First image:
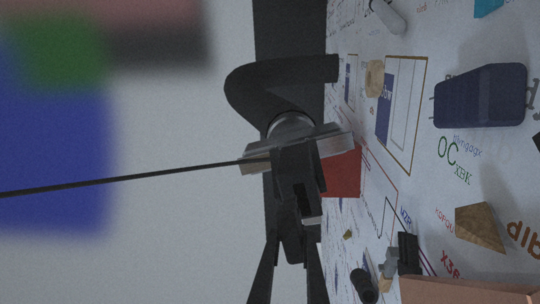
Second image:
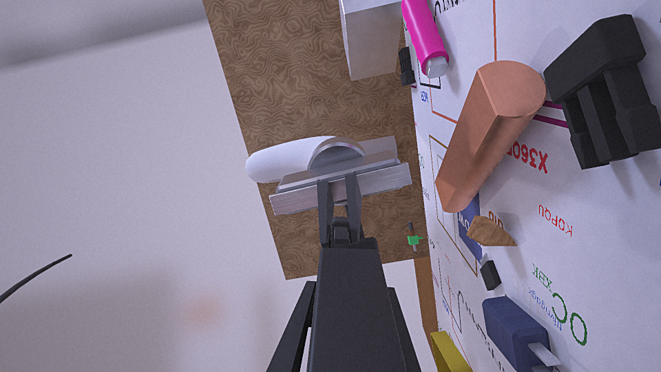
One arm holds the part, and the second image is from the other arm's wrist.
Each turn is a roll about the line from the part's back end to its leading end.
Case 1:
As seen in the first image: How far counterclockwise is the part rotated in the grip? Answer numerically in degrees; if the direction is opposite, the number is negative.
17
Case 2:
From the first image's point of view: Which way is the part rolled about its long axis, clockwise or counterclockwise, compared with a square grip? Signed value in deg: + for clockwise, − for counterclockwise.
-17
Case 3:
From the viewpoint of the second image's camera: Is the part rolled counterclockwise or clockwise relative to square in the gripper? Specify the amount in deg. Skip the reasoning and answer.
Clockwise, 17 deg
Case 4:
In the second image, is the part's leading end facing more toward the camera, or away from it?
Toward
